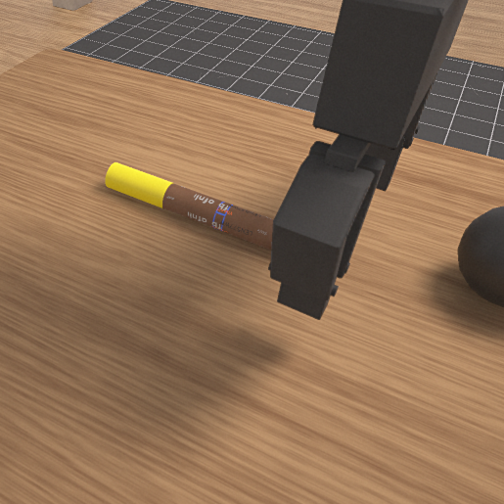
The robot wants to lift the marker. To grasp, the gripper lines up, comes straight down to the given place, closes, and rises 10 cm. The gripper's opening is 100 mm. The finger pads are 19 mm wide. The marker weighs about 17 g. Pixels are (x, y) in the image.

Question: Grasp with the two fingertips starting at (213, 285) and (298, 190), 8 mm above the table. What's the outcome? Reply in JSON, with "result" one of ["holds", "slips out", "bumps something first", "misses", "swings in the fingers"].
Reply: {"result": "holds"}
